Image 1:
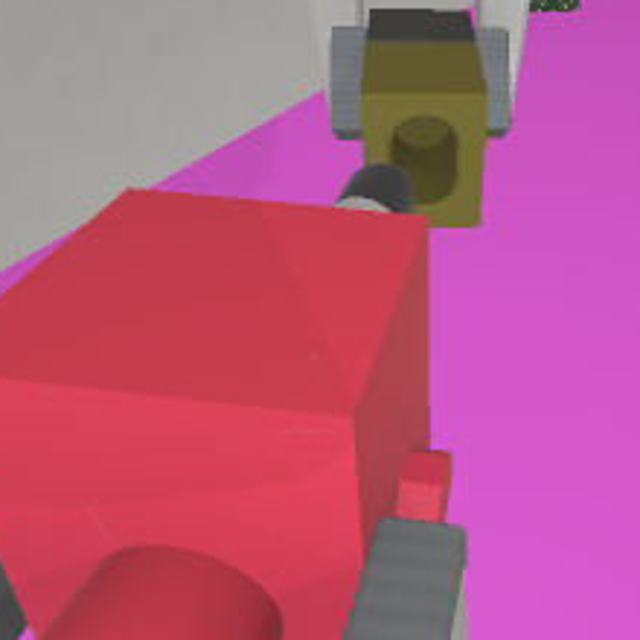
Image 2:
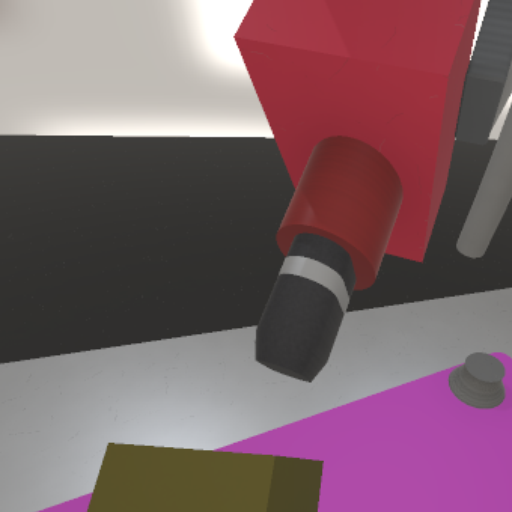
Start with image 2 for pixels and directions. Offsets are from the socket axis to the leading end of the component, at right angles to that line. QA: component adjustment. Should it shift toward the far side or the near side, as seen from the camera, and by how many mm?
Far side, 5.5 mm
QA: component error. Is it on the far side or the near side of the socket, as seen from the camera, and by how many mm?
Near side, 5.5 mm
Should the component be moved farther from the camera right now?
Yes
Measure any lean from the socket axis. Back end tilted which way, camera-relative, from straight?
Toward the camera.
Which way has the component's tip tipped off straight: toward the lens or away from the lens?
Away from the lens, by 9.0°.
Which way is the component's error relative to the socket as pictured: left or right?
Right
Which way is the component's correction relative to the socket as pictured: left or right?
Left
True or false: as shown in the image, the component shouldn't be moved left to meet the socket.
False
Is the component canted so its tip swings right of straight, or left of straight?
Left
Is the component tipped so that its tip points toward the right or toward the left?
Its tip points toward the left.
